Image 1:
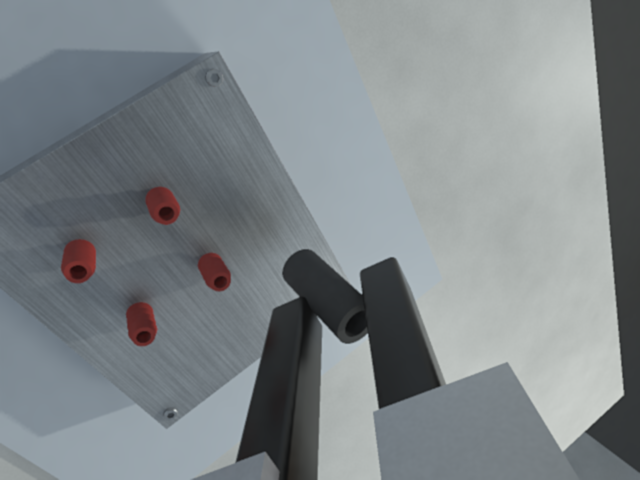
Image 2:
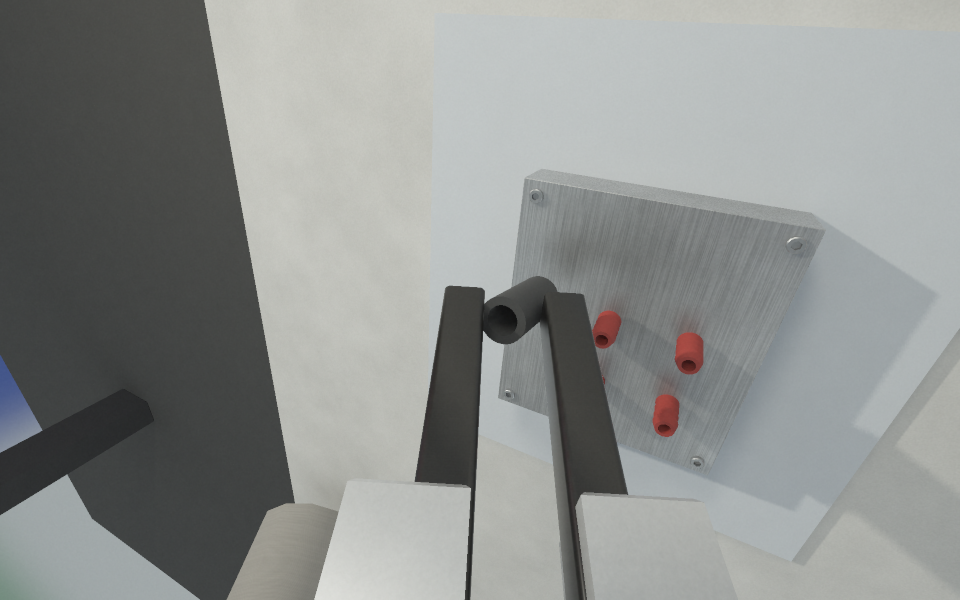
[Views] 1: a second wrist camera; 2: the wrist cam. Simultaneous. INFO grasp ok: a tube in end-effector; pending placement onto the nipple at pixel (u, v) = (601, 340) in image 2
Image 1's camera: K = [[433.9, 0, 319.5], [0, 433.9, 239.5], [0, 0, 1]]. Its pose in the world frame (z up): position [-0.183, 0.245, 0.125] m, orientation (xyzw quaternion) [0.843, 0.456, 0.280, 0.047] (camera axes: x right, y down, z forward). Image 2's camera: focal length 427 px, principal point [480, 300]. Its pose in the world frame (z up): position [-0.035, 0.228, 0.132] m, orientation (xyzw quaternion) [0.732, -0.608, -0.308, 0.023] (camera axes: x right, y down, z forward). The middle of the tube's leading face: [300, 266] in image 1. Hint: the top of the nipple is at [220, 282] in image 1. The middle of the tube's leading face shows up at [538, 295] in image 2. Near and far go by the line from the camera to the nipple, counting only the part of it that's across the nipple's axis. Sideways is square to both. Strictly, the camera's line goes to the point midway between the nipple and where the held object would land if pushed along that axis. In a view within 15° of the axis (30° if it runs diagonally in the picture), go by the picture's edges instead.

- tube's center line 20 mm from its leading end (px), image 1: [333, 299]
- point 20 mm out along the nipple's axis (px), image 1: [237, 311]
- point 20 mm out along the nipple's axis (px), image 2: [589, 371]
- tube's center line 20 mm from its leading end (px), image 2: [518, 309]
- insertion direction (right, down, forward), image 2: [0.42, -0.41, 0.81]
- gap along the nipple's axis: 2.4 mm
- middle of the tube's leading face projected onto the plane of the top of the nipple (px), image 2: [541, 293]
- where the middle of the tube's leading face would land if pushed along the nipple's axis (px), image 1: [297, 264]
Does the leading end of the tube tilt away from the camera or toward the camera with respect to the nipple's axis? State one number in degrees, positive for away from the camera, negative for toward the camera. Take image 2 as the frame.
+10
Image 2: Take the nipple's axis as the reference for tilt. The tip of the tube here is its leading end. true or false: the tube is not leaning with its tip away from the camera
false
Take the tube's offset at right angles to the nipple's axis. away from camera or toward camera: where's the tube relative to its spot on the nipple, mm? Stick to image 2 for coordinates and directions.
toward camera, 4.8 mm
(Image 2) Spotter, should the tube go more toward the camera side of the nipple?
No
